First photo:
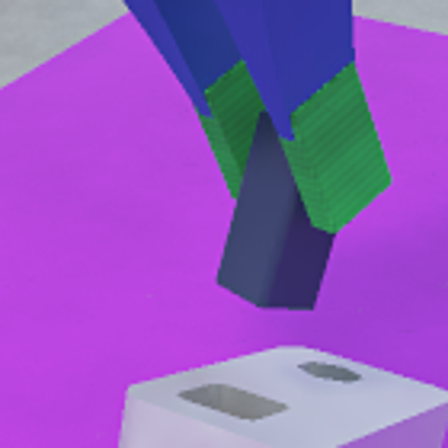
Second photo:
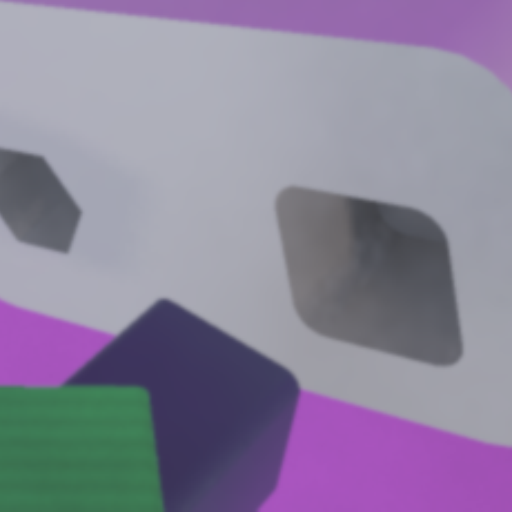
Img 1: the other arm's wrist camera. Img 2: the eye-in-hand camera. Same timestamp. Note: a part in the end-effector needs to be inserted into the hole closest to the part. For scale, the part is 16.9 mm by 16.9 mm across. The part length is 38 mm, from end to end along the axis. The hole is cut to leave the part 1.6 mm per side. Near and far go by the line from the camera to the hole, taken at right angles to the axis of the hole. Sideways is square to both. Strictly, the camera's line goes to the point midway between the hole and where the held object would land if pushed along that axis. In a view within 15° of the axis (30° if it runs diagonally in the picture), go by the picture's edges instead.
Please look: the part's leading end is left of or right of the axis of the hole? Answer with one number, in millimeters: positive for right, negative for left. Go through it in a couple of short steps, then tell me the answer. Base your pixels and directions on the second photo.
Tip at x=215, y=394, hole at x=366, y=275
Gap along the axis ≈ 23.1 mm
Pushed straight in, it lands at x=324, y=266
Its miss has a component of 38.3 px left
Scale that way ≈ 9.63 px/mm
Offset = 38.3 / 9.63 = 4.0 mm
=> -4.0
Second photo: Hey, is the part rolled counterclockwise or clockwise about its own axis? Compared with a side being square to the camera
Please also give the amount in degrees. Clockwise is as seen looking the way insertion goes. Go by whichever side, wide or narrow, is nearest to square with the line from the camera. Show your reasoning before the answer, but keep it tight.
Across its tip, its midline runs from x=146, y=351 to x=289, y=440
Square to the camera, that would run from x=155, y=331 to x=278, y=460
So it's rolled about 22° counterclockwise
=> Counterclockwise, 22°
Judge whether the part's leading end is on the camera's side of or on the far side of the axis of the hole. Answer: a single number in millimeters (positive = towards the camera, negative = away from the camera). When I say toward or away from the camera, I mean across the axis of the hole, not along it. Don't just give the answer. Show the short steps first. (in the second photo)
The second photo: tip at x=215, y=394, hole at x=366, y=275
The first photo: tip at x=264, y=296, hole at x=233, y=401
Let g be the gap along the axis, d the offset away from the second photo's camera, and s the offset to the right in the second photo
s ≈ -4.0 mm
In the second photo it looks 18.7 mm out along the axis: 0.72 g + 0.7 d + 0.01 s = 18.7
In the first photo it looks 23.4 mm out along the axis: 0.96 g + 0.25 d - 0.11 s = 23.4
Solving: g = 23.1 mm, d = 3.0 mm
=> -3.0
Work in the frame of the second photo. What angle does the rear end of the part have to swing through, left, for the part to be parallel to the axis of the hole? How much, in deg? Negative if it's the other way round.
-3
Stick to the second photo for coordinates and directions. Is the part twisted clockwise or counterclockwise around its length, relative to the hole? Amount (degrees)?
Clockwise, 19°
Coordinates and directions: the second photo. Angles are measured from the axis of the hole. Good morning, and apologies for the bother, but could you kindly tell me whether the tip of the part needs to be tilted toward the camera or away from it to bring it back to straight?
Toward
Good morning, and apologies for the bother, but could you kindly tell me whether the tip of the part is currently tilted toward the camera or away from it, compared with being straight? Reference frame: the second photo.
Away
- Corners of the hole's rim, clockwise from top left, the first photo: x=170, y=395, x=218, y=381, x=295, y=407, x=250, y=422
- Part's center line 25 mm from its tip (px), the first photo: x=295, y=182
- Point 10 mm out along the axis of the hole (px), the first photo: x=242, y=357
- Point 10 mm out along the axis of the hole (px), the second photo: x=322, y=329
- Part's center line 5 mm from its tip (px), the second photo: x=188, y=422
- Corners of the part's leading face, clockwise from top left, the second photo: x=157, y=289, x=305, y=376, x=274, y=500, x=135, y=410
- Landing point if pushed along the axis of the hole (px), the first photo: x=245, y=397
